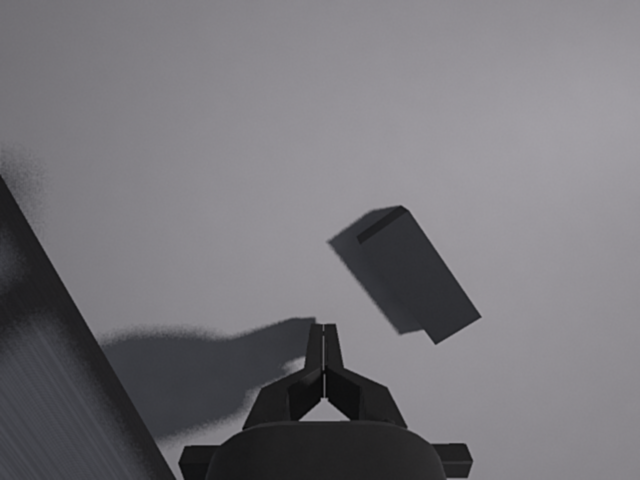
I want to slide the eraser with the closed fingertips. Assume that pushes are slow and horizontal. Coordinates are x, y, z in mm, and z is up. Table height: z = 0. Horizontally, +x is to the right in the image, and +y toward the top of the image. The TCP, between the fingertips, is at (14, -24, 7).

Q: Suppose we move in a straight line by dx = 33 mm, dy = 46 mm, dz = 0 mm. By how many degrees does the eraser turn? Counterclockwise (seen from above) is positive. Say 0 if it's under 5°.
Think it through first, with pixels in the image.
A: The push goes from (323, 339) to (402, 244).
In the image, it goes mostly up.
The center of mass is at (418, 276).
The push's line passes left of the center of mass.
Pushing up, left of the center of mass, turns it clockwise.
Answer: -36
